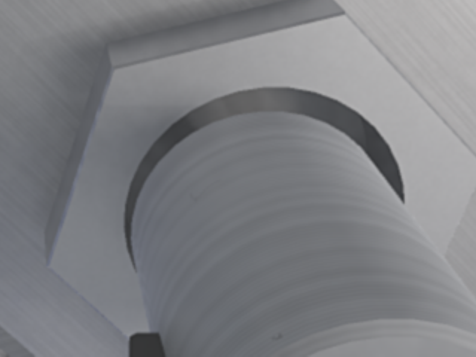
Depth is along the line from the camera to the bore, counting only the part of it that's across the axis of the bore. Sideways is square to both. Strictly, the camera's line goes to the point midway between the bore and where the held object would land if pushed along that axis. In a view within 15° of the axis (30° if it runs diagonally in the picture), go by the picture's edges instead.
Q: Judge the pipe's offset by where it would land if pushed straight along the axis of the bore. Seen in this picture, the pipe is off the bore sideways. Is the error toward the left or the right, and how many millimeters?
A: Toward the left, 1.4 mm
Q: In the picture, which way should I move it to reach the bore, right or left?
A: right
